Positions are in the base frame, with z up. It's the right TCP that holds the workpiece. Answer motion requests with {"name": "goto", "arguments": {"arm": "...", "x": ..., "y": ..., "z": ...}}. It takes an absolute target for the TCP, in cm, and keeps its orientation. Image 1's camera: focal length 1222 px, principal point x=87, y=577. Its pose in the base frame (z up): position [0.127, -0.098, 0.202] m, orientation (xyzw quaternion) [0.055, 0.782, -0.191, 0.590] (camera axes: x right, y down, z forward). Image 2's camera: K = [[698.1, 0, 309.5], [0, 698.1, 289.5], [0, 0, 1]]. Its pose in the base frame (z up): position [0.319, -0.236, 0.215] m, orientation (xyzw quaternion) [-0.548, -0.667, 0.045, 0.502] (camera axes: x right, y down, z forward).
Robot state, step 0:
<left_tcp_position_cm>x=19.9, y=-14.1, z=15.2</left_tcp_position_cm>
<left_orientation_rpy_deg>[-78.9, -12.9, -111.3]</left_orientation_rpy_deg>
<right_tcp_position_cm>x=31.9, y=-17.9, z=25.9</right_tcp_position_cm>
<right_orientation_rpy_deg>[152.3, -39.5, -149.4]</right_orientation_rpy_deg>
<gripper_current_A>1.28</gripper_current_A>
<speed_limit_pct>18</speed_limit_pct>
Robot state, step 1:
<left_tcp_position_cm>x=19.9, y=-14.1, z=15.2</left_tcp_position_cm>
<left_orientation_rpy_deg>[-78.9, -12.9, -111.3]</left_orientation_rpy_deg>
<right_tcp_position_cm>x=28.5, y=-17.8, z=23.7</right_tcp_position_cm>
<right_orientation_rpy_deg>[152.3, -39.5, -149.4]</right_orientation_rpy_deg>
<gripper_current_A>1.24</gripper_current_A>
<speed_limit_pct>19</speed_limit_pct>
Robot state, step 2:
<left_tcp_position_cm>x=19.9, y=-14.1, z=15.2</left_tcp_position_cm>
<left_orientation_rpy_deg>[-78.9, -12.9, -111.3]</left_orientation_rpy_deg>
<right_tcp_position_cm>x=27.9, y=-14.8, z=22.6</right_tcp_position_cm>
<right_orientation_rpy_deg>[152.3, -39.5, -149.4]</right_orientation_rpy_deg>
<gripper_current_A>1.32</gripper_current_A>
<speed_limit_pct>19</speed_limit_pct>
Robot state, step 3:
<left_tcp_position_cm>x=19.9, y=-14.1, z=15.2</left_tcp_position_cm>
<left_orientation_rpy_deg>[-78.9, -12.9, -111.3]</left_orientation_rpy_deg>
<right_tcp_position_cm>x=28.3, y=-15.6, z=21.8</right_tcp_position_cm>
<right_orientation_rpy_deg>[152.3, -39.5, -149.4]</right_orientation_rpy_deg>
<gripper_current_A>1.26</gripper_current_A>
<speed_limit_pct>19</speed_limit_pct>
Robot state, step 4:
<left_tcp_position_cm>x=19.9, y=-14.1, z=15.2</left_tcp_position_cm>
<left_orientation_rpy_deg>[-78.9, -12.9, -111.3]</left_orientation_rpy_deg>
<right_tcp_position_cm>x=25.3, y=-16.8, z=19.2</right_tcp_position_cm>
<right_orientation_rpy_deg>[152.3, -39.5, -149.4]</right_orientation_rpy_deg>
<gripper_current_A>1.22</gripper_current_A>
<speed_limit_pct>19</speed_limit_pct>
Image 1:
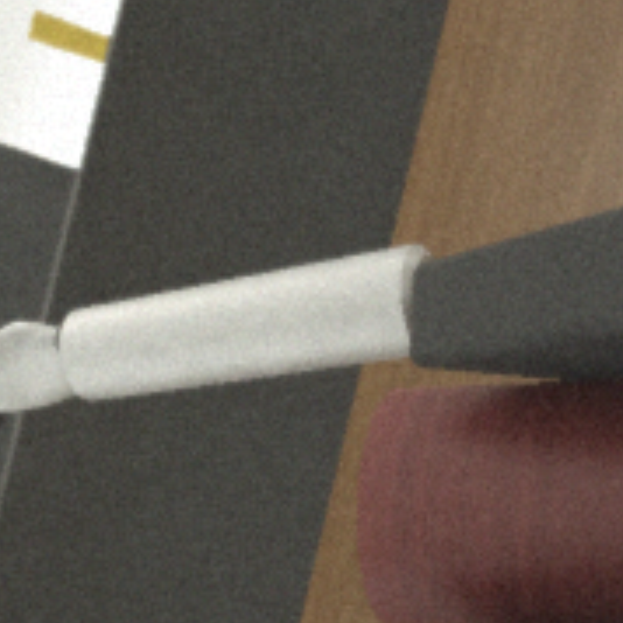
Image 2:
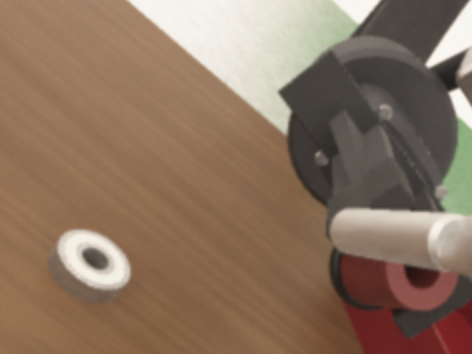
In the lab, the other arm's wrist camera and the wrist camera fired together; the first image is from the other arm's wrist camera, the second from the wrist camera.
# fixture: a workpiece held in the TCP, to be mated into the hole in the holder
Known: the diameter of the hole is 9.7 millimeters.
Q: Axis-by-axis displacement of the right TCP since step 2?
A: x=-2.6, y=-2.0, z=-3.4
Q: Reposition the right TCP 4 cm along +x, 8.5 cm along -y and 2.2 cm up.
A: {"name": "goto", "arguments": {"arm": "right", "x": 29.3, "y": -25.3, "z": 21.4}}
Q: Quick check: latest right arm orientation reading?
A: [152.3, -39.5, -149.4]
